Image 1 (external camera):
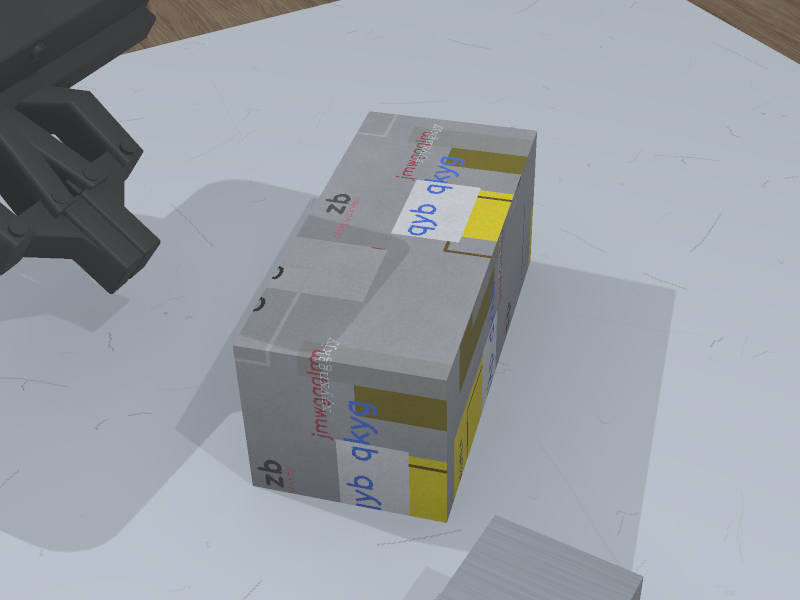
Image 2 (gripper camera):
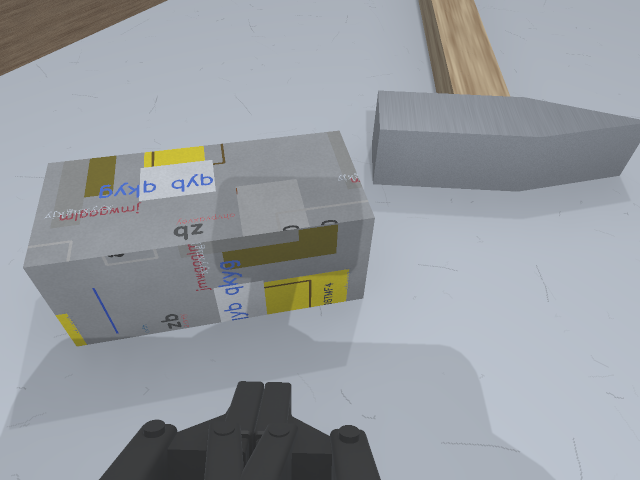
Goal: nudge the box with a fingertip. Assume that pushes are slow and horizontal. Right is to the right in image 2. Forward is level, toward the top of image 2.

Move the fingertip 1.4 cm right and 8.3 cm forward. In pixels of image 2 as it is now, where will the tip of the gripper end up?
[319, 194]

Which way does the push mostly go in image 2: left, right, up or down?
up

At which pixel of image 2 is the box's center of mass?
[213, 234]

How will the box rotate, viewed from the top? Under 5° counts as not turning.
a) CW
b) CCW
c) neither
b
